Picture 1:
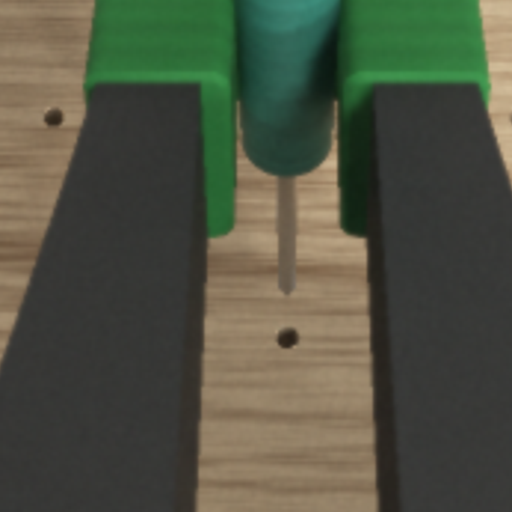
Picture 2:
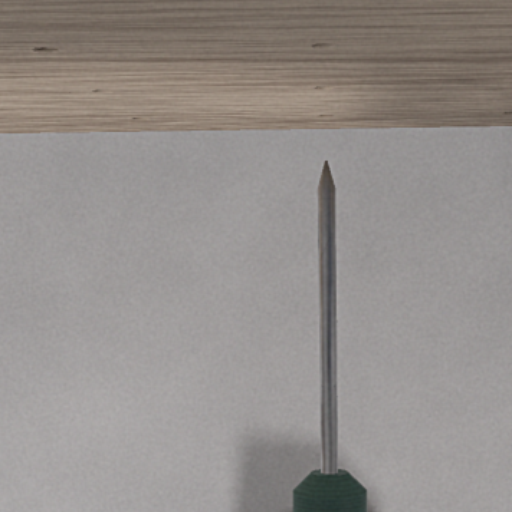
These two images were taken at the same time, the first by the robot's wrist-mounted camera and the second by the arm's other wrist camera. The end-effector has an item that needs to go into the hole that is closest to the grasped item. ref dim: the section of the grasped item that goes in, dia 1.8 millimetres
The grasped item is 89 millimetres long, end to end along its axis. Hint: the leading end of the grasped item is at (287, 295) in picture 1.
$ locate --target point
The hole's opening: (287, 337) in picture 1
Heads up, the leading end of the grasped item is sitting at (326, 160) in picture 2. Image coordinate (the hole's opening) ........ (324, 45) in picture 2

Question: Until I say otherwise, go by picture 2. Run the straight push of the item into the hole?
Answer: Yes. It's lined up and straight, so push it straight in.
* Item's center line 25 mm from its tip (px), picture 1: (287, 184)
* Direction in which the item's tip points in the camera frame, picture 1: [0.00, 0.50, 0.87]
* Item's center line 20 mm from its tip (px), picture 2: (328, 358)
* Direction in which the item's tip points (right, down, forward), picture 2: [-0.01, -0.99, -0.16]
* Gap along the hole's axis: 1.1 cm
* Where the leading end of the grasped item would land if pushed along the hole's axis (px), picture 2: (324, 46)
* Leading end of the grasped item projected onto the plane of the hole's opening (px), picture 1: (287, 335)
